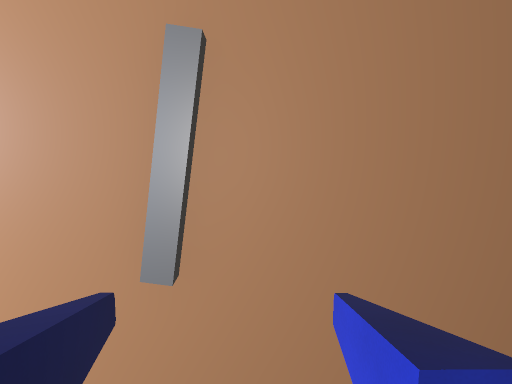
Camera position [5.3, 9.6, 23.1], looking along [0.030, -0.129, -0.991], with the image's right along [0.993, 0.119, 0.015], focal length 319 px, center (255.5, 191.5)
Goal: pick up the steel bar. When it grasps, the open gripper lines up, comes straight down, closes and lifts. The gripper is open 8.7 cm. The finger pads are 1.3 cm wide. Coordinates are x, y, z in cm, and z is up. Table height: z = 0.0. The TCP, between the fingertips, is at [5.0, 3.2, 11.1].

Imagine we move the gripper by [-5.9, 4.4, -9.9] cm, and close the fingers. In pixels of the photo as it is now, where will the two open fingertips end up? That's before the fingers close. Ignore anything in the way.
[94, 166] and [221, 168]

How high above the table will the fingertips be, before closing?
1.2 cm

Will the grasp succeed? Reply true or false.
true

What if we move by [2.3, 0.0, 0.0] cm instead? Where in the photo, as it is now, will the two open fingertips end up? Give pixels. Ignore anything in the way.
[174, 313] and [390, 314]

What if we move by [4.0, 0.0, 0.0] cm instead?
[215, 318] and [430, 318]

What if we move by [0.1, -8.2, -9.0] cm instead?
[163, 353] and [285, 353]

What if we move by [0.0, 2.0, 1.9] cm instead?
[94, 279] and [356, 280]
